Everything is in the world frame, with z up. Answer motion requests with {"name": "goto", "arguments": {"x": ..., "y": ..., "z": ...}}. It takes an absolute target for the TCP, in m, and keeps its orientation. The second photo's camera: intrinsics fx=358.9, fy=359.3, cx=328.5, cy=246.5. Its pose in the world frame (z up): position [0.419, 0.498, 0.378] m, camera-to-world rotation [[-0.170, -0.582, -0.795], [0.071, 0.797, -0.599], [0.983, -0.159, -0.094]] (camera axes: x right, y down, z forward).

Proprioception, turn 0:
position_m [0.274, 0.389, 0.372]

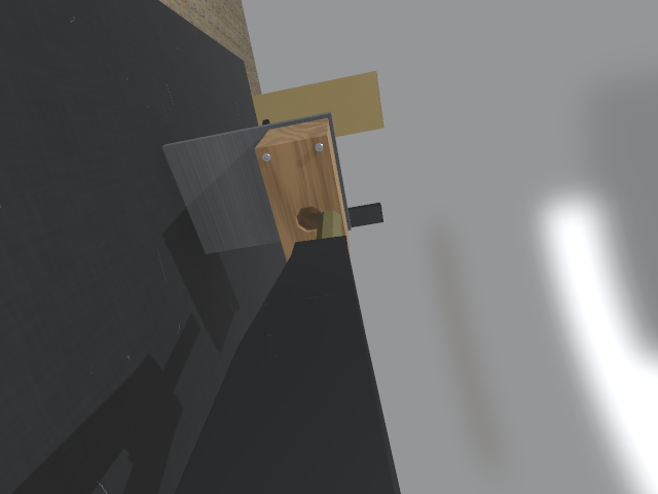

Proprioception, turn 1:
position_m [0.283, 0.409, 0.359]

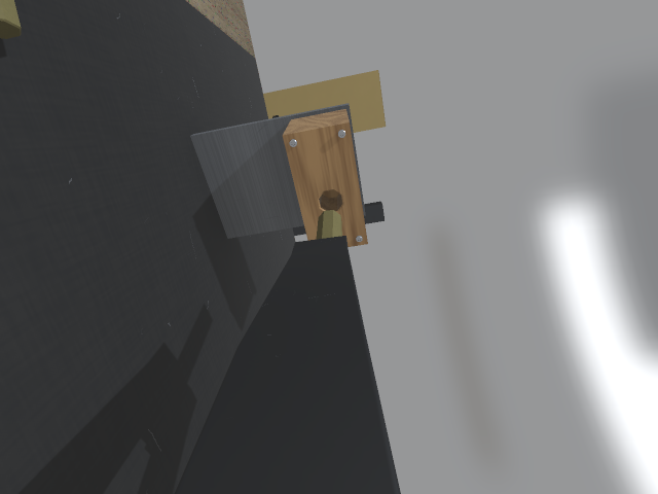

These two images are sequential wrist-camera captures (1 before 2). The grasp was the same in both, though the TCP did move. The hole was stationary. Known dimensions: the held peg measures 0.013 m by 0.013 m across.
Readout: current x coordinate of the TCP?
0.283 m

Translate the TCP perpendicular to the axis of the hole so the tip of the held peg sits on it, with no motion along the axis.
{"name": "goto", "arguments": {"x": 0.282, "y": 0.410, "z": 0.359}}
